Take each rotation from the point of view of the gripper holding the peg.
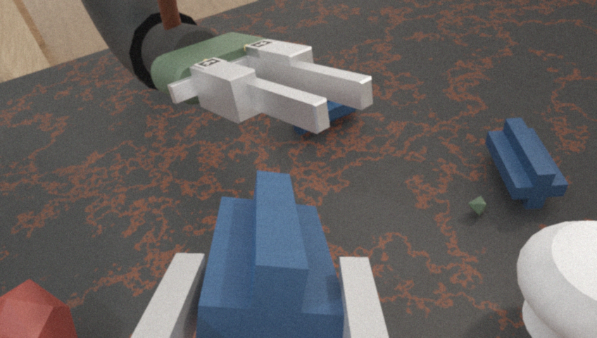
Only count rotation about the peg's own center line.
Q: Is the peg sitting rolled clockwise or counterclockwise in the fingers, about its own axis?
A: clockwise
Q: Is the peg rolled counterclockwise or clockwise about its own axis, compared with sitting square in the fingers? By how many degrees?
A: clockwise, 7°
